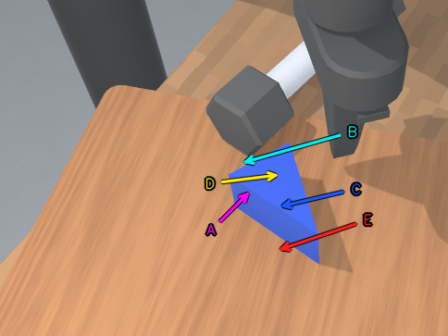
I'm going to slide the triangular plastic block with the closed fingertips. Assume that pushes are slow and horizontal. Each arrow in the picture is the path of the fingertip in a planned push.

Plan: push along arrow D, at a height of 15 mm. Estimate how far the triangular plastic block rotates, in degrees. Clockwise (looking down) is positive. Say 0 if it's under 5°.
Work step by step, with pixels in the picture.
The push goes from (222, 181) to (275, 175).
In the picture, it goes mostly right.
The center of mass is at (279, 199).
The push's line passes above the center of mass.
Pushing right, above the center of mass, turns it clockwise.
Answer: 15
